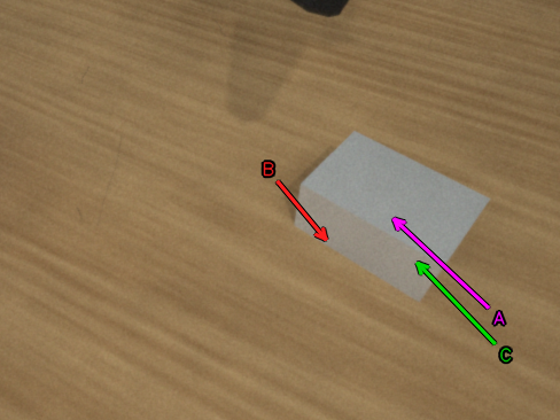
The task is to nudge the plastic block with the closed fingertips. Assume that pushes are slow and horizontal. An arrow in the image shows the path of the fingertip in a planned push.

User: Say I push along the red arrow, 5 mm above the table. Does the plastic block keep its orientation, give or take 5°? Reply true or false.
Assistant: false
